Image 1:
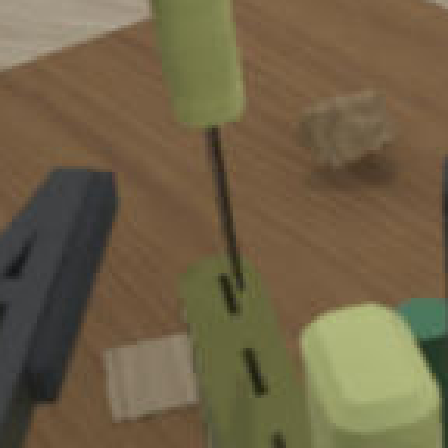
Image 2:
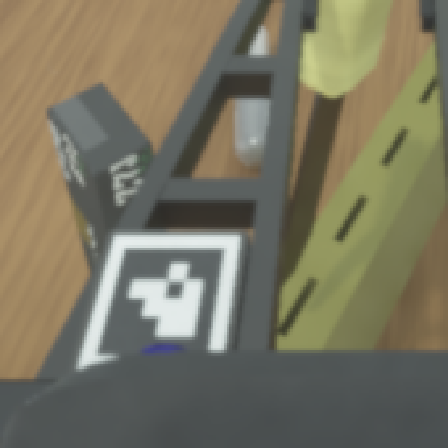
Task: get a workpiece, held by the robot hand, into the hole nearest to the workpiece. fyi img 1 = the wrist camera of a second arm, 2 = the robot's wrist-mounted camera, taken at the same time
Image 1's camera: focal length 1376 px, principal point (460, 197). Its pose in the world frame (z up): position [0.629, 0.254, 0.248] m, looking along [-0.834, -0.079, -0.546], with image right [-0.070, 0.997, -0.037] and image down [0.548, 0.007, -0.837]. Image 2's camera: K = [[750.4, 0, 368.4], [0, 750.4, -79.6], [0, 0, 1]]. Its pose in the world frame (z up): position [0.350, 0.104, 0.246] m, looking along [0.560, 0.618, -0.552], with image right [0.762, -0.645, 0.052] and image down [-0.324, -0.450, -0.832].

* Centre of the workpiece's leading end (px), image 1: (237, 283)
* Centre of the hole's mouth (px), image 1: (254, 370)
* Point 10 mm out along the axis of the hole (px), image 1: (248, 333)
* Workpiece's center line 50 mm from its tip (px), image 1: (207, 113)
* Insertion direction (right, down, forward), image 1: [0.04, 0.84, 0.55]
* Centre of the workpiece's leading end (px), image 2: (287, 279)
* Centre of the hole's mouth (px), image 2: (298, 305)
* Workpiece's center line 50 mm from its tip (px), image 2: (330, 95)
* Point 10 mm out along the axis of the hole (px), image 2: (298, 283)
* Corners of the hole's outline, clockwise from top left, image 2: (310, 276), (319, 281), (285, 337), (275, 332)
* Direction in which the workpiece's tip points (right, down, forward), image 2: [-0.22, 0.92, 0.32]
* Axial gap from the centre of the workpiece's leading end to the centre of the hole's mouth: 1.9 cm
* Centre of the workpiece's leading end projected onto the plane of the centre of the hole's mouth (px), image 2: (288, 324)
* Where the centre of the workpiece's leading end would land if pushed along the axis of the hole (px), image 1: (248, 356)

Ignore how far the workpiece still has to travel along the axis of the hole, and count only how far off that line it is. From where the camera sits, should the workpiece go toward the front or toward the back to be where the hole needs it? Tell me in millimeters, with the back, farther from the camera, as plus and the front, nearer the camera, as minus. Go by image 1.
-5 mm

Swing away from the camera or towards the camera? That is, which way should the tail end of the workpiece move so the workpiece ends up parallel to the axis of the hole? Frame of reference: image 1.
Away

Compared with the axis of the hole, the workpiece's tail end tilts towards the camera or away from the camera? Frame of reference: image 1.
Towards

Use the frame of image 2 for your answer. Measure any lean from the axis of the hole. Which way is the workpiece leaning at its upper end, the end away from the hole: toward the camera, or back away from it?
Back away from it

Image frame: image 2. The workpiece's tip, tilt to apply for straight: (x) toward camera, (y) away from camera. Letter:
y
